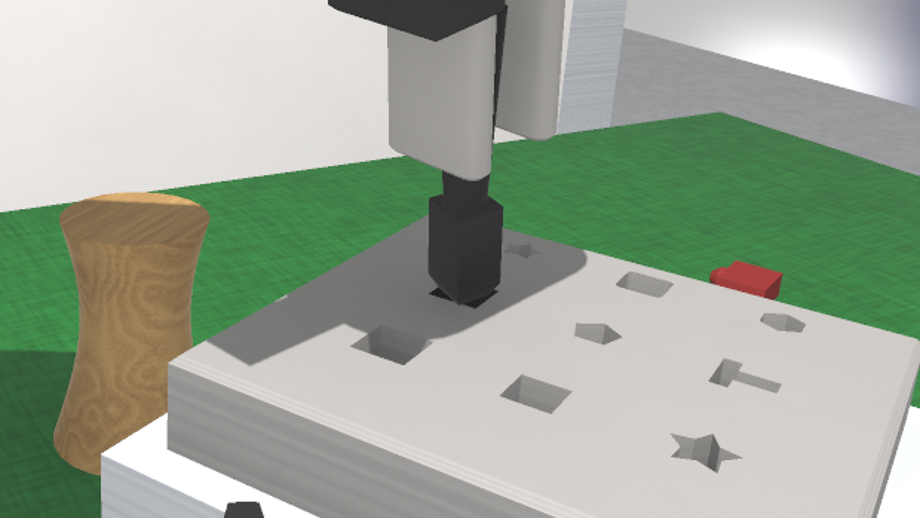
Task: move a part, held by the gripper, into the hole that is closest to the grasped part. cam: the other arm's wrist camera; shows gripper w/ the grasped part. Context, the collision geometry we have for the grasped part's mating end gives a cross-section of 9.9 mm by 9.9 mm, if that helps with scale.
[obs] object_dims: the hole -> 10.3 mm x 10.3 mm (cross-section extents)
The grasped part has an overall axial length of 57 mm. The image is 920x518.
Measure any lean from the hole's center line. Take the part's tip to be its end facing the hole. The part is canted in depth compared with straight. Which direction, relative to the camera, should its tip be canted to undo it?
Toward the camera
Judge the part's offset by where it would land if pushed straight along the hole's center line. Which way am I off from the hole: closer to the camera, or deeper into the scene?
Closer to the camera.
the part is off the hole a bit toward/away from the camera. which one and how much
toward, 1.9 mm
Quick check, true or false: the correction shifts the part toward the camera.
False
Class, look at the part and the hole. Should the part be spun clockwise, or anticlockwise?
anticlockwise
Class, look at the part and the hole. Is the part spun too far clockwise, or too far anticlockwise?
clockwise
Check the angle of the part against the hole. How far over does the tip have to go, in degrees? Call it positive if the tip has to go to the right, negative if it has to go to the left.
-4°
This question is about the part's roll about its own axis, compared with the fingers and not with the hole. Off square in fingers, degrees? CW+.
+17°
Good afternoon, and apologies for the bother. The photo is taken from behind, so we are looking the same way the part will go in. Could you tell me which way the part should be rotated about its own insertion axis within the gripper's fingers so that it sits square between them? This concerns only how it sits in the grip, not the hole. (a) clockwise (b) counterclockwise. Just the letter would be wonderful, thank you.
b
